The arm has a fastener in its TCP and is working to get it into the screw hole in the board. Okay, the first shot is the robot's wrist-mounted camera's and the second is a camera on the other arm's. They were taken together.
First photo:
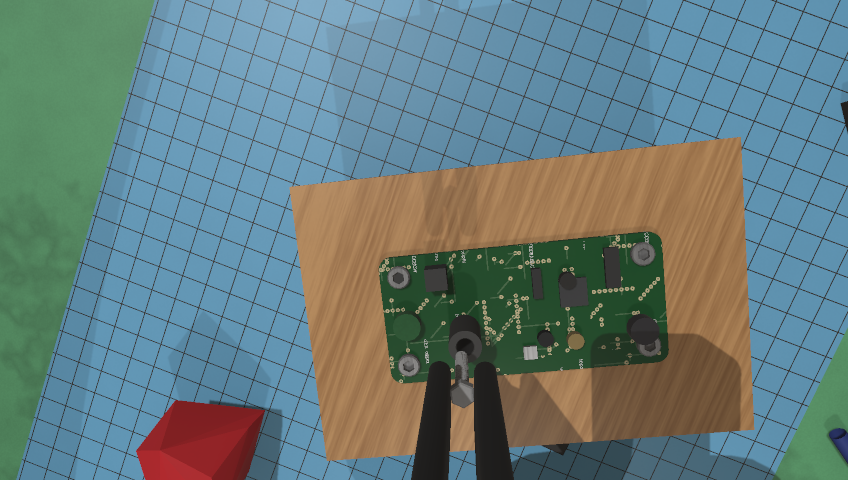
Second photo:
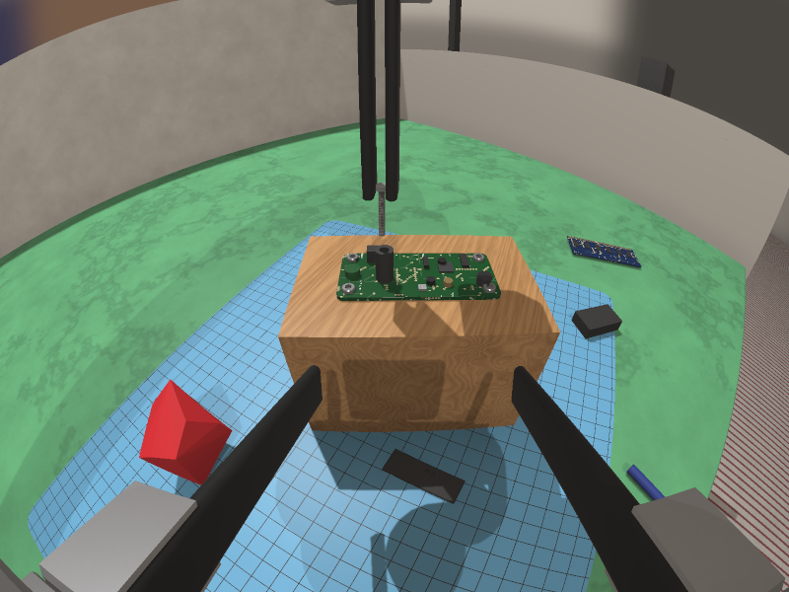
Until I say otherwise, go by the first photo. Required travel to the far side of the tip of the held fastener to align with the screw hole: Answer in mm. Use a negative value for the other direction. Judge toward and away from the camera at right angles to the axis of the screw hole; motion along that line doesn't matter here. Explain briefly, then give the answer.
The first photo: tip at (461, 356), screw hole at (465, 347)
The second photo: tip at (381, 235), screw hole at (384, 249)
Let g be the gap along the axis, d the offset away from the first photo's camera, and s the offset to the right in the first photo
s ≈ -0.9 mm
In the first photo it looks 2.2 mm out along the axis: 0.3 g + 0.95 d + 0.01 s = 2.2
In the second photo it looks 6.4 mm out along the axis: 0.84 g - 0.54 d - 0.06 s = 6.4
Solving: g = 7.5 mm, d = -0.1 mm
Answer: 0.1
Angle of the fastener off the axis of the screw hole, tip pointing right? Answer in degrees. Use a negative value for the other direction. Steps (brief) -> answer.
Tip at (461, 356)
20 mm back along its center line: (462, 388)
If it were straight, that would be at (461, 388)
The difference has a component of 1.1 px right
At about 4.92 px/mm, that's 1.1 / 4.92 = 0.2 mm
Its tail end leans asin(0.2 / 20) = 1° that way, so its tip points left
Answer: -1
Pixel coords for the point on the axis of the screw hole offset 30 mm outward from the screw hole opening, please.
(465, 393)
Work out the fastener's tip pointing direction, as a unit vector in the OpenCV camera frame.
[0.05, -0.13, 0.99]
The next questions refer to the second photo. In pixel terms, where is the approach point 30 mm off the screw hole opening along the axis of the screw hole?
(383, 187)
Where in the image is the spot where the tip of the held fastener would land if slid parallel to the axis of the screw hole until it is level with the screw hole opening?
(382, 249)
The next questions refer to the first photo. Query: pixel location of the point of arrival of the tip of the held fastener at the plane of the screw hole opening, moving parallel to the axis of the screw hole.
(461, 347)
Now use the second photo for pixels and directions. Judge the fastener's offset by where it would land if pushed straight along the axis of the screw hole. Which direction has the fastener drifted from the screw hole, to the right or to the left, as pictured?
It has drifted to the left.
